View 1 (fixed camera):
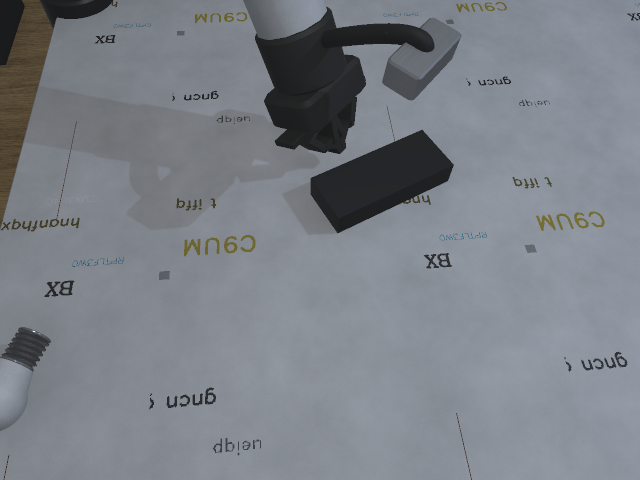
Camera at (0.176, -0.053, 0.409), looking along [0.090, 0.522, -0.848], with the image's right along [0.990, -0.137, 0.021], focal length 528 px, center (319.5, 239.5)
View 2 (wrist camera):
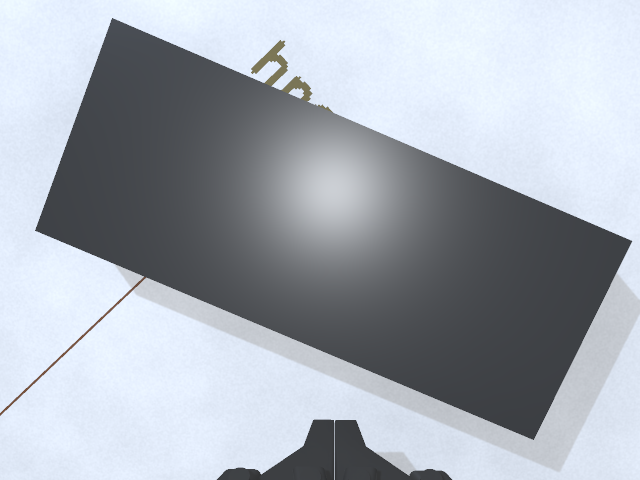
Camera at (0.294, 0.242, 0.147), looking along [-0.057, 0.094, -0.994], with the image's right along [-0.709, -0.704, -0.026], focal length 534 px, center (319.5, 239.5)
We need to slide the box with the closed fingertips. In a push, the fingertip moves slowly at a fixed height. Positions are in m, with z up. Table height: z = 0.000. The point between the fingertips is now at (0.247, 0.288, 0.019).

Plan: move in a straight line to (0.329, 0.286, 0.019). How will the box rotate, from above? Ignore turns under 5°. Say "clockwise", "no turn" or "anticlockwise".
clockwise
